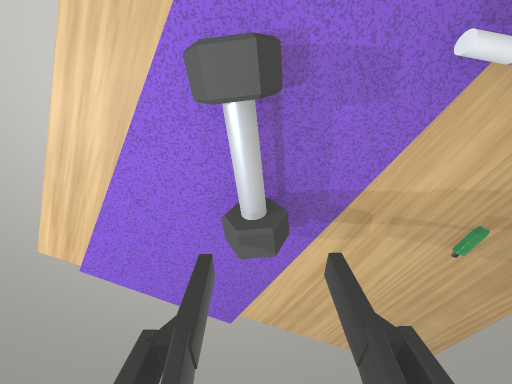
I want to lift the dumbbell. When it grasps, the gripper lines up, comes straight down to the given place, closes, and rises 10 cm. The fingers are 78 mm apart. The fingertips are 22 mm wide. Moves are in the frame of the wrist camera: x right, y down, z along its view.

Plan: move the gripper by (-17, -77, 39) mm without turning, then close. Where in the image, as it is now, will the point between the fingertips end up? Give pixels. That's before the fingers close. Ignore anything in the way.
(247, 162)

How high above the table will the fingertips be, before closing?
19 mm

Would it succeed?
Yes

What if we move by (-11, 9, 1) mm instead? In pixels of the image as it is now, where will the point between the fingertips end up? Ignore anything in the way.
(254, 277)

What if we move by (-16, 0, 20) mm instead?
(248, 255)

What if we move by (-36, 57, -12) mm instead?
(214, 360)

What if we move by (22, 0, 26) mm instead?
(294, 254)

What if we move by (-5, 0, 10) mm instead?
(262, 260)

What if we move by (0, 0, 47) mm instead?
(266, 247)

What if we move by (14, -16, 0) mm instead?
(290, 241)

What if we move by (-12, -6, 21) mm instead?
(253, 247)
